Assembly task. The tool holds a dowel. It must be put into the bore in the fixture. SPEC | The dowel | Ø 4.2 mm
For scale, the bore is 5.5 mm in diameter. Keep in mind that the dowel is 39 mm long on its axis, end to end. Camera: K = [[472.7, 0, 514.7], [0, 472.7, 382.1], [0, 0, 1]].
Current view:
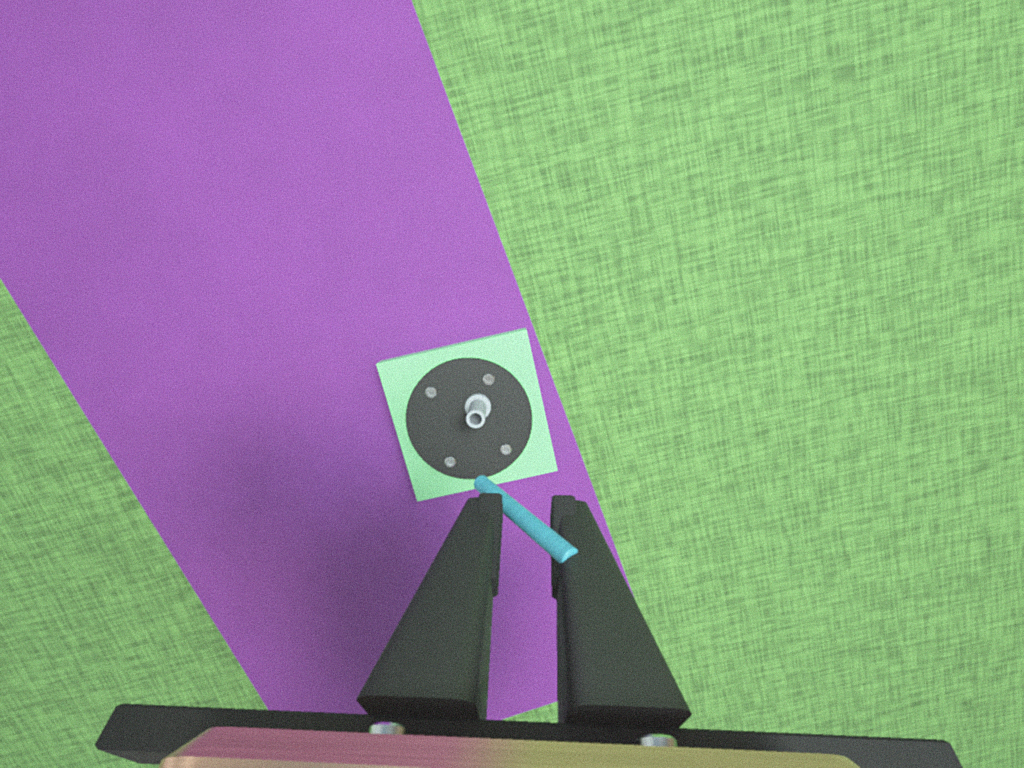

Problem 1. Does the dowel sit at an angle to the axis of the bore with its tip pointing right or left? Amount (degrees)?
30.0 deg left

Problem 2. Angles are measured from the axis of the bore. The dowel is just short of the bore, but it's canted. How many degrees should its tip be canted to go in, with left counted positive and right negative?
-30.0°

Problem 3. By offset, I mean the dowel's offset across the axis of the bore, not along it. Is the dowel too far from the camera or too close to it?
Too close to the camera, by 8 mm.

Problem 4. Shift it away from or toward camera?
Away
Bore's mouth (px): (475, 419)
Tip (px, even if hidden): (480, 482)
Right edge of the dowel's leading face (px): (485, 481)
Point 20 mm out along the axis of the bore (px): (472, 434)
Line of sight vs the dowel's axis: 37.0 deg
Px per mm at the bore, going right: 2.3
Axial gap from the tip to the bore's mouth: 79 mm
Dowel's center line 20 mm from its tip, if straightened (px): (475, 520)
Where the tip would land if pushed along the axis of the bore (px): (489, 402)
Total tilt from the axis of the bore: 30.3 deg
